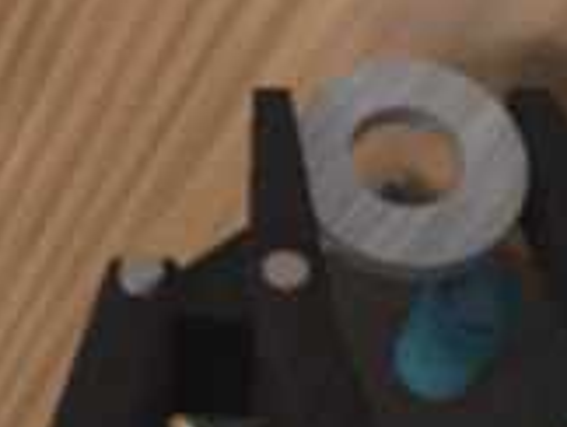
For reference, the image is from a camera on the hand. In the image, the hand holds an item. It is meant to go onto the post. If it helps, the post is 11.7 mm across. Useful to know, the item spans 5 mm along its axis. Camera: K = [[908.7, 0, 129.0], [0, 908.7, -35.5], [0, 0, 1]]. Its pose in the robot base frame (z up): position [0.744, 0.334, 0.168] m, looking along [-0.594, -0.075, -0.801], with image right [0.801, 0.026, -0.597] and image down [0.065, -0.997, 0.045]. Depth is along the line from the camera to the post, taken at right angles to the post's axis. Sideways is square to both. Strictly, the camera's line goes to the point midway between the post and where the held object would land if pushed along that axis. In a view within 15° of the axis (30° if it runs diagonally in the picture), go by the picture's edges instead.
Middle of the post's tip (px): [479, 287]
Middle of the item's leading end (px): [403, 172]
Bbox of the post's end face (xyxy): [441, 251, 517, 324]
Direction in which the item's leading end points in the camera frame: [0.16, 0.62, 0.77]
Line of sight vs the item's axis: 26 degrees
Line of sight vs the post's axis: 24 degrees
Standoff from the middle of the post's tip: 3.1 mm
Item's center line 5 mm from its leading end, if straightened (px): [409, 155]
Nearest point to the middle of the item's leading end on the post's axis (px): [484, 278]
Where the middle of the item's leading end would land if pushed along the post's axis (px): [399, 181]
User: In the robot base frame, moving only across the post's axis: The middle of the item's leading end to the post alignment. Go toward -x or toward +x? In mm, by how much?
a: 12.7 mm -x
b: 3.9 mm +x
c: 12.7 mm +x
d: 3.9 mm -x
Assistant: c
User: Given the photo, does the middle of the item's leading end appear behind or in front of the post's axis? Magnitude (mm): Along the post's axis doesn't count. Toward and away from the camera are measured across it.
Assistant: Behind, 8.5 mm
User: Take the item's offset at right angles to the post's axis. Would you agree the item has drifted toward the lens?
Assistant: No
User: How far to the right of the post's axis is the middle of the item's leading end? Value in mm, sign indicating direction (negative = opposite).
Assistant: -14.7
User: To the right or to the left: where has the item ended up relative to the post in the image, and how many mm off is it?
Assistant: To the left, 14.7 mm
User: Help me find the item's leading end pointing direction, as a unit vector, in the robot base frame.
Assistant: [-0.29, -0.67, -0.68]
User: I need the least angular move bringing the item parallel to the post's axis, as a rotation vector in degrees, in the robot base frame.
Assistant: [-2, 4, -3]
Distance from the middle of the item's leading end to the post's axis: 17.0 mm
